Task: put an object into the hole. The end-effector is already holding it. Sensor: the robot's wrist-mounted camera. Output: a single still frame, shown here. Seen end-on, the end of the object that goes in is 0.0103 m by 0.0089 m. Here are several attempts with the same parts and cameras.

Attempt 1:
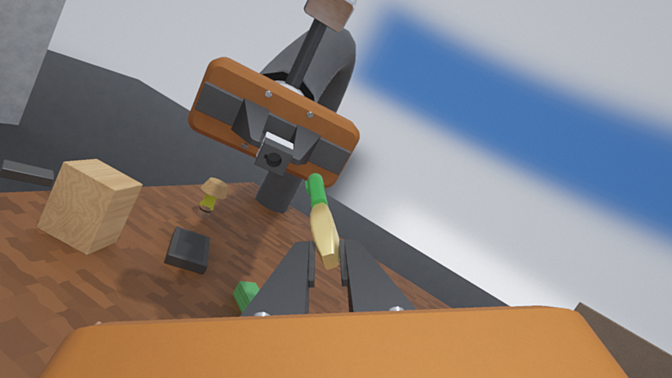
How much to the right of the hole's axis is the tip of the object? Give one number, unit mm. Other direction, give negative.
+23.8
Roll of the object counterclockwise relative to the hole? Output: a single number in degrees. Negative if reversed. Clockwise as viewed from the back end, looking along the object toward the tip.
+43.5
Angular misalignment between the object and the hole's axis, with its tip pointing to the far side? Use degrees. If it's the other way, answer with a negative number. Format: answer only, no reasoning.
0.0

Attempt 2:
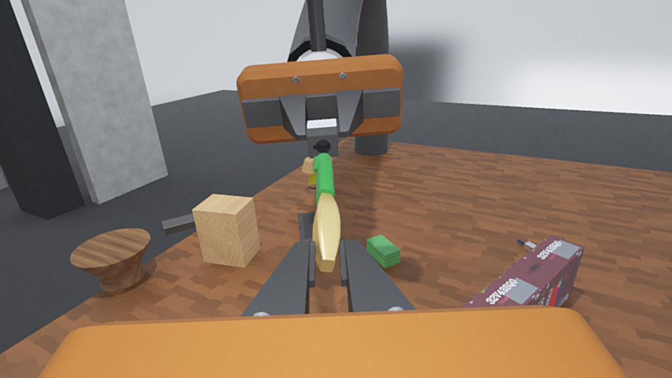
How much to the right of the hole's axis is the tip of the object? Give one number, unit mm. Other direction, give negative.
+0.2
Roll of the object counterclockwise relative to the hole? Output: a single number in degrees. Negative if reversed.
-16.0
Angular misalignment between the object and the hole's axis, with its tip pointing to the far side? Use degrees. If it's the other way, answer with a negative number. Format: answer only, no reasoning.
-1.6

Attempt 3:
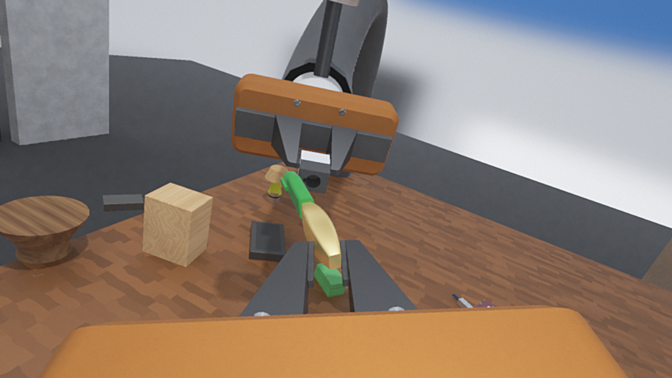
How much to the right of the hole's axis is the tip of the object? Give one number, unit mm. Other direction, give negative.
-13.6
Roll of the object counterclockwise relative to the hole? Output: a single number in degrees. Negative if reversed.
+13.1
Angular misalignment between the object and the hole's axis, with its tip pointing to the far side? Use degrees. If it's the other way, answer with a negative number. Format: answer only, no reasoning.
+8.2

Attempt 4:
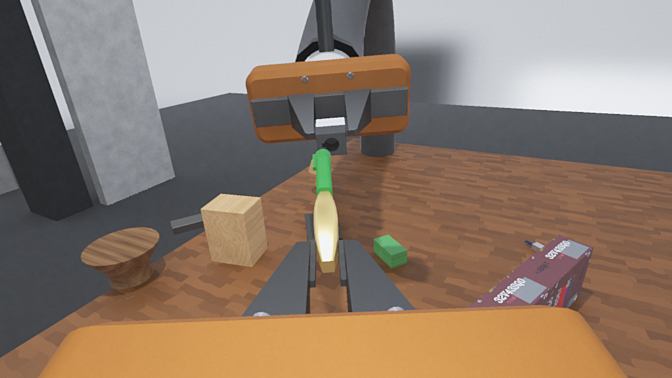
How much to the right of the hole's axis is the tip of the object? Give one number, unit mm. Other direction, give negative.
-5.3
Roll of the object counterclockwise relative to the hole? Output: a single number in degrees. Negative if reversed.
-1.9
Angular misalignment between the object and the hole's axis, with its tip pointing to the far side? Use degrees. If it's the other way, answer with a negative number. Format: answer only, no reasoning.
-4.3

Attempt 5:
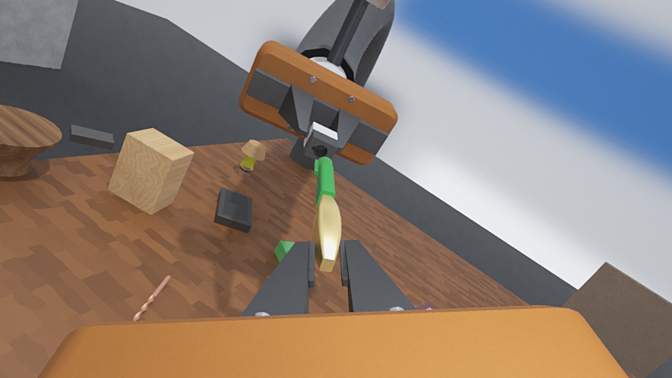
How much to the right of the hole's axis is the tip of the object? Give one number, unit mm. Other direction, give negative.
+2.4
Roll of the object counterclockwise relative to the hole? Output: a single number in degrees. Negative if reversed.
+12.1
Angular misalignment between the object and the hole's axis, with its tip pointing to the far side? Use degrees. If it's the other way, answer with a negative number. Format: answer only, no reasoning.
0.0

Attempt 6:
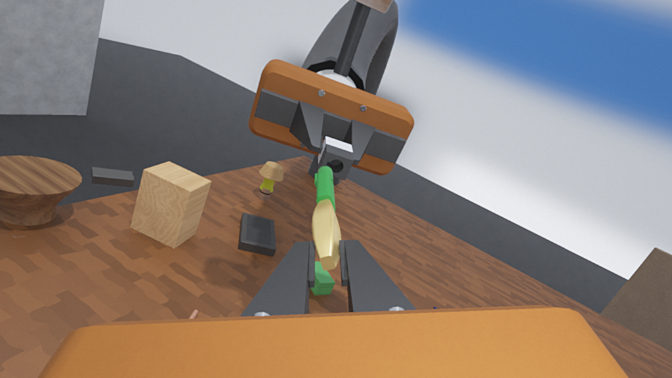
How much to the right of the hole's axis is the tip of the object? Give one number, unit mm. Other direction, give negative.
-6.9
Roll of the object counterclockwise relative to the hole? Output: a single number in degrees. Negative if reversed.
+36.2
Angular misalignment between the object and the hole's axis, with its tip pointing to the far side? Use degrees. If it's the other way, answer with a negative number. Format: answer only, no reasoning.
+2.7
